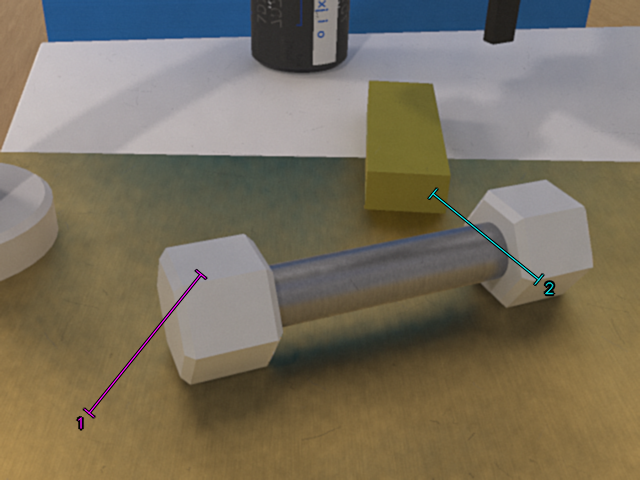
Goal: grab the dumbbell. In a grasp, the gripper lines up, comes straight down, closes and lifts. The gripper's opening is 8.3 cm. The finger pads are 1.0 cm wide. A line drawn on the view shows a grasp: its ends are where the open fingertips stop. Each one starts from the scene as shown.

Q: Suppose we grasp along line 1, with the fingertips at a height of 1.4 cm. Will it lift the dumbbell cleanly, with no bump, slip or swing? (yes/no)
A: no

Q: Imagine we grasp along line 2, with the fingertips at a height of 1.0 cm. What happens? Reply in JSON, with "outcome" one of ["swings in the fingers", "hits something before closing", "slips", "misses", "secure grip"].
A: {"outcome": "hits something before closing"}
